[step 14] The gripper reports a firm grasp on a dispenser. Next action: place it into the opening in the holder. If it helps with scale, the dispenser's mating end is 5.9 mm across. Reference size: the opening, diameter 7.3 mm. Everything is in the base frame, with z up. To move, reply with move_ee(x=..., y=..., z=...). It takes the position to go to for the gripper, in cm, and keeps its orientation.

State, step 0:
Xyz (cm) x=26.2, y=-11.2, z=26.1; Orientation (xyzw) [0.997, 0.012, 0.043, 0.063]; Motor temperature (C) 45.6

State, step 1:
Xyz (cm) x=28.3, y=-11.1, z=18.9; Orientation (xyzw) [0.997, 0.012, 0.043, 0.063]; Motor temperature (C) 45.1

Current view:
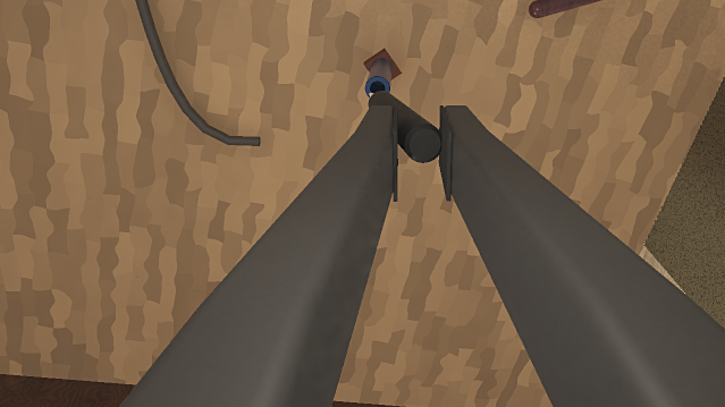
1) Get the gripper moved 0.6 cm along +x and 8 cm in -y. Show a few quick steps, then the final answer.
Now at x=28.3, y=-11.1, z=18.9
Move by x=0.6, y=-8.0, z=0.0
x: 28.3 + 0.6 = 28.9
y: -11.1 - 8.0 = -19.1
z: 18.9 + 0.0 = 18.9
=> move_ee(x=28.9, y=-19.1, z=18.9)

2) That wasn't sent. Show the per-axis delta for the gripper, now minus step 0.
x=2.1, y=0.1, z=-7.2
